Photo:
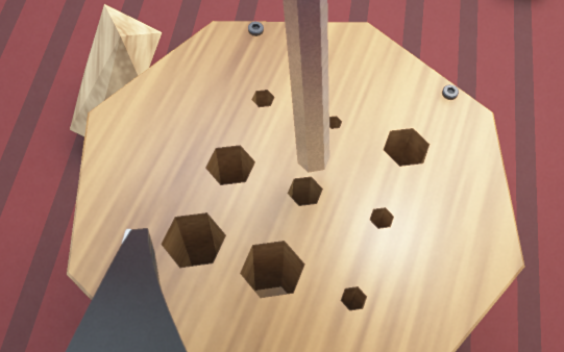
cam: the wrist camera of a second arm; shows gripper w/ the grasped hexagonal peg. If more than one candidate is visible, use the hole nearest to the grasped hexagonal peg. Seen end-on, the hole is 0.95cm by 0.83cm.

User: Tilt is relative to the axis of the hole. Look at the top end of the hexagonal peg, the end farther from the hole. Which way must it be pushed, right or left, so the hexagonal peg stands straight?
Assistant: Right

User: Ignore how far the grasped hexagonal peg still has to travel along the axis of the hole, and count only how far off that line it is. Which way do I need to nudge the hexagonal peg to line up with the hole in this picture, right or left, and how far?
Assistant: Left, 1 mm

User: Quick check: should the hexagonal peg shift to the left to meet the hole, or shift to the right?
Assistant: It should shift to the left.

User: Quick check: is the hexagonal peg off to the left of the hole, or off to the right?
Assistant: It's off to the right.

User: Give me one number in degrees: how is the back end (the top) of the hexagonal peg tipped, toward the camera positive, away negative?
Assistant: -7.4°

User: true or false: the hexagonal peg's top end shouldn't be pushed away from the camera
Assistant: true

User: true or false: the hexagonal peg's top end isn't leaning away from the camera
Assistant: false

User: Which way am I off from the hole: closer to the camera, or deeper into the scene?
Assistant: Deeper into the scene.

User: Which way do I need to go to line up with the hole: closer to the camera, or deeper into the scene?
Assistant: Closer to the camera.

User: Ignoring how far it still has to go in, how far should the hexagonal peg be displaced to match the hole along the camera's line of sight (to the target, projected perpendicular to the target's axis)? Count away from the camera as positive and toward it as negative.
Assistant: -4 mm
